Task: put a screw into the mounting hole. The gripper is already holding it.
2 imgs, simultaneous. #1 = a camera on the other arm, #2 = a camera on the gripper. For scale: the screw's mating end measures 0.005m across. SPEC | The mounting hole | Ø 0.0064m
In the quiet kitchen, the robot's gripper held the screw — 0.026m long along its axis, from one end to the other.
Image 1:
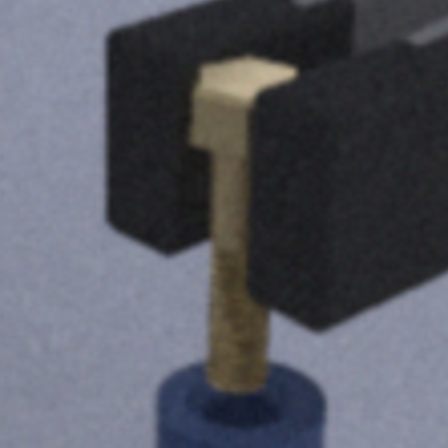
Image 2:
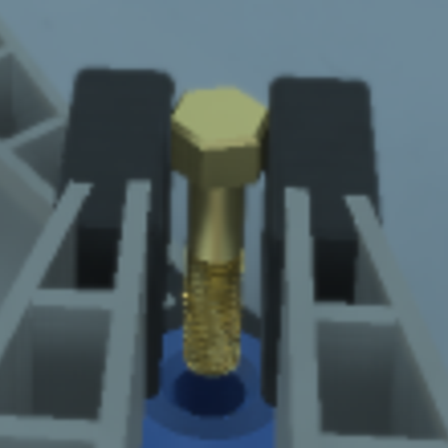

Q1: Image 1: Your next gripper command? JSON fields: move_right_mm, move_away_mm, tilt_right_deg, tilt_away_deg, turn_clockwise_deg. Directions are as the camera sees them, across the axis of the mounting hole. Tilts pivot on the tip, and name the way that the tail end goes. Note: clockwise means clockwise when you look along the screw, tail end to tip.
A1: {"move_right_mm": 0.4, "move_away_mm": 0.3, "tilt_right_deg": 0, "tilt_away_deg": 0, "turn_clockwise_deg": 0}
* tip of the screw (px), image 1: [236, 378]
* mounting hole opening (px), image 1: [240, 399]
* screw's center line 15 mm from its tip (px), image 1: [243, 209]
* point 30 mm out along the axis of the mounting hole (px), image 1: [252, 48]
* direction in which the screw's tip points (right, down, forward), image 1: [0.01, 0.88, 0.47]
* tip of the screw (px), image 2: [211, 357]
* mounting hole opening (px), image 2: [209, 380]
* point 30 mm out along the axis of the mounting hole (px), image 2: [222, 93]
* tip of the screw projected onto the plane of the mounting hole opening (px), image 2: [210, 376]
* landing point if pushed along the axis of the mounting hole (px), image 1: [236, 401]
